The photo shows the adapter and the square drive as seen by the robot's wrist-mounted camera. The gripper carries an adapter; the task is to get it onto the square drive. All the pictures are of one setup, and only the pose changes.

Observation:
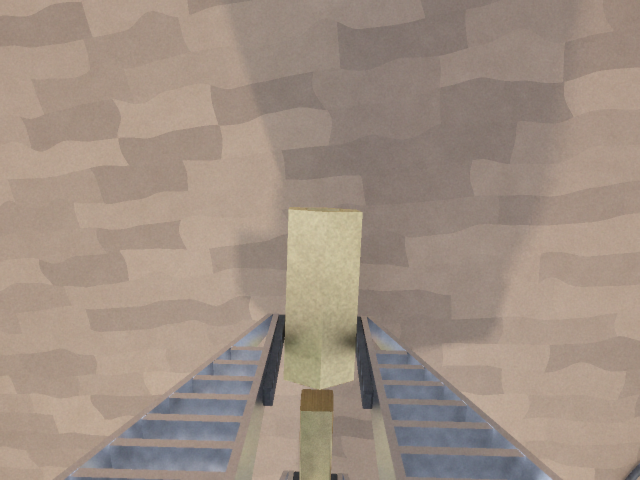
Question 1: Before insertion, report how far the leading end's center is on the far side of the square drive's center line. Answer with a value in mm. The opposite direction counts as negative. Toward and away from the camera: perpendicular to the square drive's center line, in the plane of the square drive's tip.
-2.0

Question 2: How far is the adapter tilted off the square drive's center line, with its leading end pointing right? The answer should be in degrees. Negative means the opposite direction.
-1

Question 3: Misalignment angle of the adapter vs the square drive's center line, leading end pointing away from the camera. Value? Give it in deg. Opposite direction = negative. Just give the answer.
-11

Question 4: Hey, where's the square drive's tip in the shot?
x=317, y=400

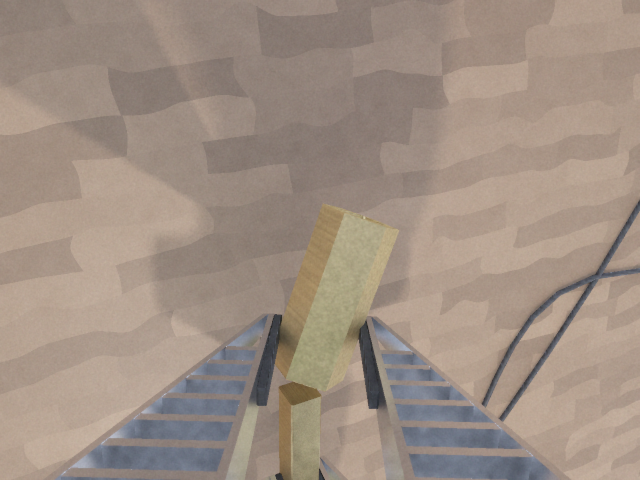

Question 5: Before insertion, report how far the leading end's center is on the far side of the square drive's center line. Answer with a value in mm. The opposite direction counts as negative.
-1.3

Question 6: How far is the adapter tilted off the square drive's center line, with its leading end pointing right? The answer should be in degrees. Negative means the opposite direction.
-18

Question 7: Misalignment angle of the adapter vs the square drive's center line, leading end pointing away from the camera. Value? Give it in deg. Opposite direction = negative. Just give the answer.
-9

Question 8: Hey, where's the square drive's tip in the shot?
x=299, y=391

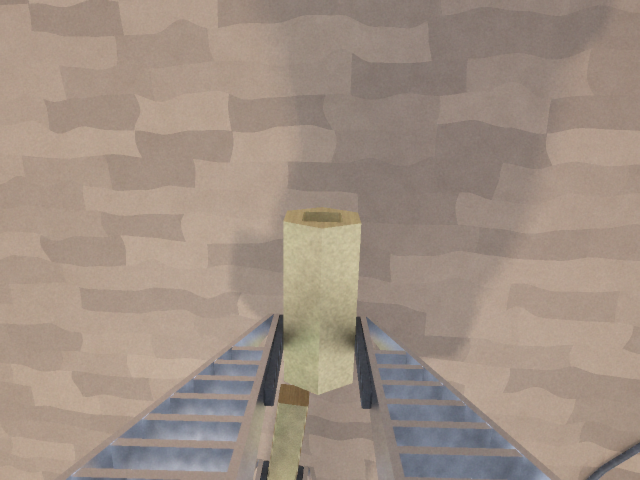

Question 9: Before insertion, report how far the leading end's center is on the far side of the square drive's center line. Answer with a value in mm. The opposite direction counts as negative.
-8.8

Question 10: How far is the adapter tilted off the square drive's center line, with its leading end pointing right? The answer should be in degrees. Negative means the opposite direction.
7

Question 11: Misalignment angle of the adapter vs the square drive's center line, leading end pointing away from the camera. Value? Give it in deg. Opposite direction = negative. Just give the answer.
1

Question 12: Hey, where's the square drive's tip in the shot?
x=294, y=394
